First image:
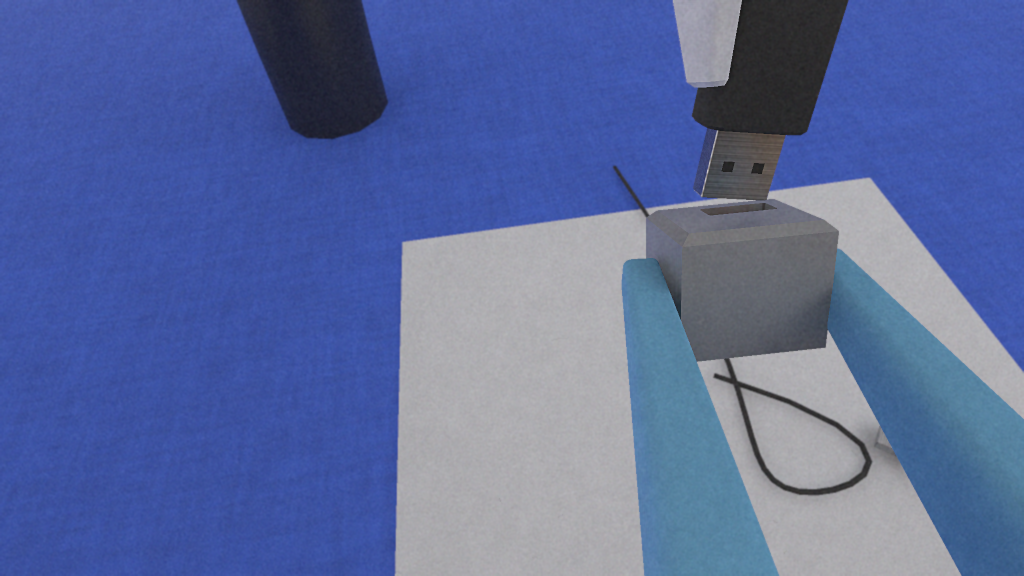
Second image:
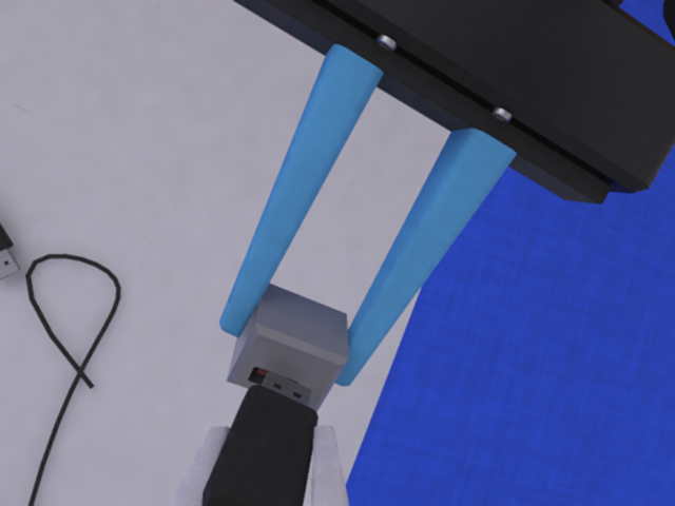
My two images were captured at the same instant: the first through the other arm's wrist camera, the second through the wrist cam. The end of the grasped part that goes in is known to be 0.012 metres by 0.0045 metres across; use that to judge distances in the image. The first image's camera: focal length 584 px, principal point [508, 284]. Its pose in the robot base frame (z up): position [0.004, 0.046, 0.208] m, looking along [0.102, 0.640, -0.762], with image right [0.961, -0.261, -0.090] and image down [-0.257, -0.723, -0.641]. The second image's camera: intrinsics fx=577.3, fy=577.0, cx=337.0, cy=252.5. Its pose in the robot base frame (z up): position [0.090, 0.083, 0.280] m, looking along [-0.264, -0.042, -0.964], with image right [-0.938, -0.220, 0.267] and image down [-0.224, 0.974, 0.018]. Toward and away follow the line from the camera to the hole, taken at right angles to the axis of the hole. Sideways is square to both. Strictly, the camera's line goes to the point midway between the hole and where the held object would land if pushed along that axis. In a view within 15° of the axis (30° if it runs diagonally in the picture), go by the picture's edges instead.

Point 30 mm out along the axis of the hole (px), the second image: [261, 473]
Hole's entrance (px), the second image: [273, 381]
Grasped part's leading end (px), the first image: [729, 195]

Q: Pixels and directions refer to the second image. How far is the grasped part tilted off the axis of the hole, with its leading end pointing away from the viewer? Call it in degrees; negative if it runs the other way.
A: 11

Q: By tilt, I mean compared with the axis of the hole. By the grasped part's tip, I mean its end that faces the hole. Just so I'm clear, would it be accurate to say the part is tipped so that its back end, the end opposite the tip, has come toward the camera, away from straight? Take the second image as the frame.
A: Yes
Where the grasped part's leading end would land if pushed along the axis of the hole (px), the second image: [287, 378]

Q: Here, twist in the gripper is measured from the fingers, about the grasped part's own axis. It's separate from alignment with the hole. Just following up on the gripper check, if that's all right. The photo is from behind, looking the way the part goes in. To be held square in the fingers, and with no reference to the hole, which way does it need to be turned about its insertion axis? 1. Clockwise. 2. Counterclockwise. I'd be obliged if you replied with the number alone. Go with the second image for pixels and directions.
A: 2

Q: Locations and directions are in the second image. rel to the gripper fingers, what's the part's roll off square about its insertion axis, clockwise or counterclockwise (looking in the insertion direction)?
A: clockwise
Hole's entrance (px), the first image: [737, 209]
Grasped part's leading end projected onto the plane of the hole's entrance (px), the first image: [728, 213]

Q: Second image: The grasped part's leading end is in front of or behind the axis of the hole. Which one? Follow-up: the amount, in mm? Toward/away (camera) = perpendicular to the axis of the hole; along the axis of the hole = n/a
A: 1.6 mm in front
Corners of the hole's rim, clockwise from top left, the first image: [698, 209], [764, 202], [778, 208], [709, 215]
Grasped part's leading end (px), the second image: [286, 386]

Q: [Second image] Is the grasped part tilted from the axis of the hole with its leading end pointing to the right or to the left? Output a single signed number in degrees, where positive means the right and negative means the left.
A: 6

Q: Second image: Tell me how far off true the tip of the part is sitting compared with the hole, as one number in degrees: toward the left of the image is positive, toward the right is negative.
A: -6°
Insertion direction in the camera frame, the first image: [0.08, 0.93, 0.35]

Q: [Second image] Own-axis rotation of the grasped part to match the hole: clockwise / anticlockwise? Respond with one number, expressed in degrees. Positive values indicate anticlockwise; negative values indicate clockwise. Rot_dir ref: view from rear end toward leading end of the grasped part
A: 0
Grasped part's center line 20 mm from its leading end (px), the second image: [273, 431]

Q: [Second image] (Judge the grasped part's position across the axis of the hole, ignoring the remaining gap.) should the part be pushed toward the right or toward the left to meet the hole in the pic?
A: toward the left

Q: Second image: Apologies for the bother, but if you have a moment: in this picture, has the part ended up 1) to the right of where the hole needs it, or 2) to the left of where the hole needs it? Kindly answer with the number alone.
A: 1
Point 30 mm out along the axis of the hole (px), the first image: [747, 31]
